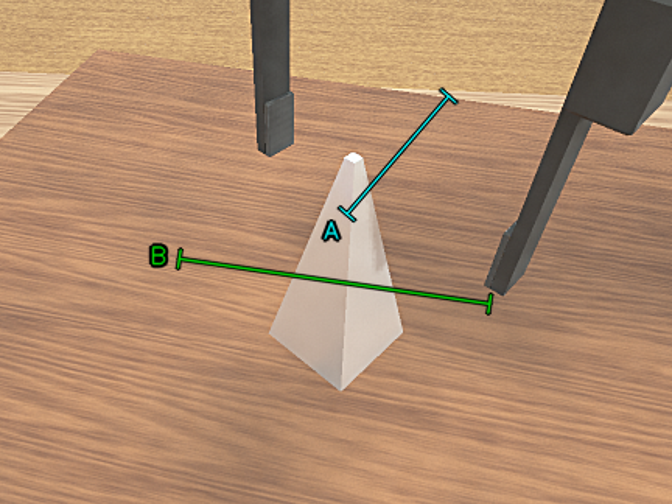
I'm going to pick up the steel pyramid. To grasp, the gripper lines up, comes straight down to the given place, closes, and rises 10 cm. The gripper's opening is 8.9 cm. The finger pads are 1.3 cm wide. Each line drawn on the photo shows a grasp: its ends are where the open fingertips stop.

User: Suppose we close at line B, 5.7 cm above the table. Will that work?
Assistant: No.
